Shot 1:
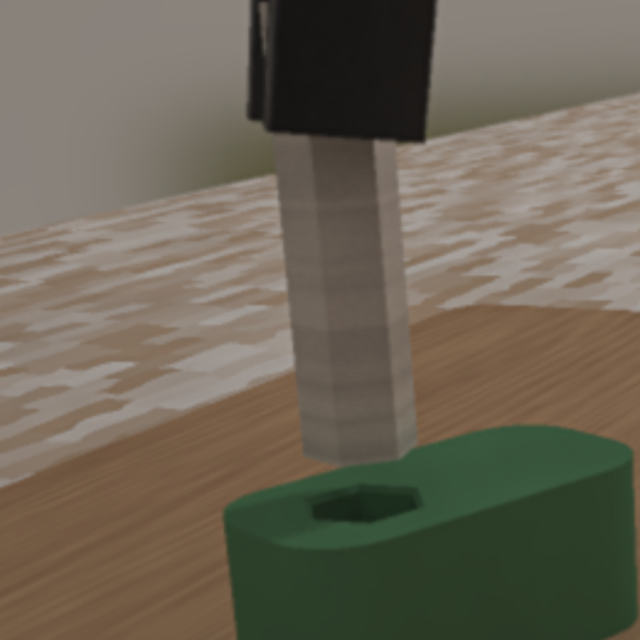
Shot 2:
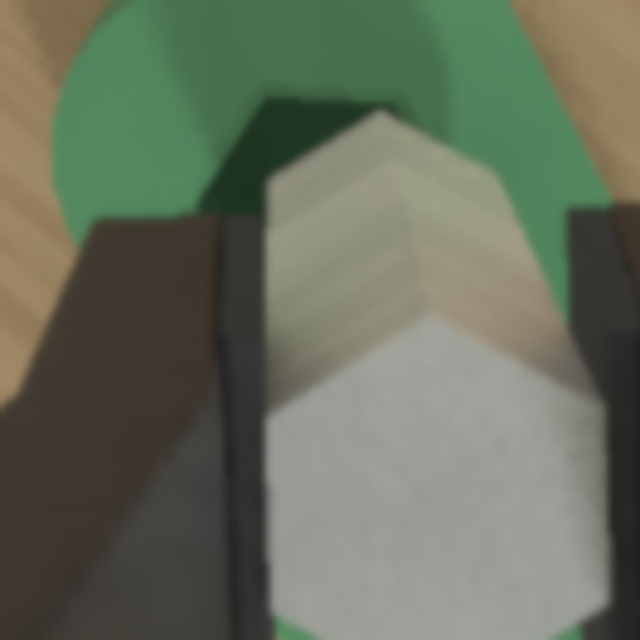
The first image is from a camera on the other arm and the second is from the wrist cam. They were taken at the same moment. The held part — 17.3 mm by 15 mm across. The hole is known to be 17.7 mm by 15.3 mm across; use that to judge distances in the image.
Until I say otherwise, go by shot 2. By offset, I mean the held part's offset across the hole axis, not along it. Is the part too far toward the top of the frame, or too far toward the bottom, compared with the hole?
Too far toward the bottom
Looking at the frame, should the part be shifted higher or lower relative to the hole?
Higher
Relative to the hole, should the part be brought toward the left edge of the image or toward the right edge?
It should be brought toward the left edge.
